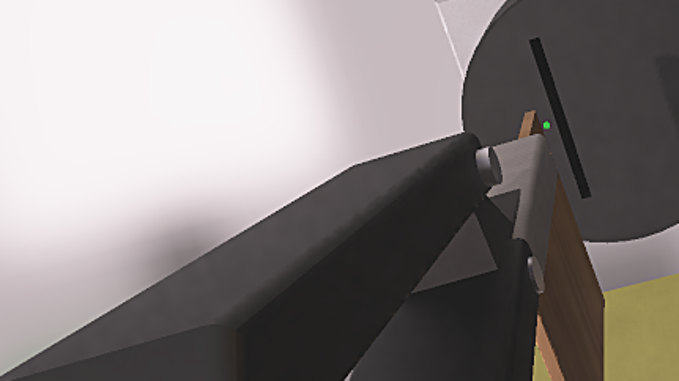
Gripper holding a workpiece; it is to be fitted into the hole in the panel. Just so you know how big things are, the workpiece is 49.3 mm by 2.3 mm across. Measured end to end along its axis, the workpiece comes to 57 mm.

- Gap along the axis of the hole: 55 mm
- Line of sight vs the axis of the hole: 20.2°
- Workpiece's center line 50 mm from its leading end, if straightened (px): (552, 336)
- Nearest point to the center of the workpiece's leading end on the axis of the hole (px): (548, 203)
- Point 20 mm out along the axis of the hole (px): (557, 146)
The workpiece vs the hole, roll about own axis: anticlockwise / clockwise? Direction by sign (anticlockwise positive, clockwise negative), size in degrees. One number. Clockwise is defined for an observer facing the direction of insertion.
1.2
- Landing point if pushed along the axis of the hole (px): (575, 125)
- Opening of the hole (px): (561, 120)
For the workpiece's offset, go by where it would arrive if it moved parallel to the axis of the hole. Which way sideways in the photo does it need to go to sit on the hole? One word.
left
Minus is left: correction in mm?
-4 mm
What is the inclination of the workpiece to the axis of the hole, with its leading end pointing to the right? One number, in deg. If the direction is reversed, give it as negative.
-0.2
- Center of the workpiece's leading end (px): (566, 209)
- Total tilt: 0.5°
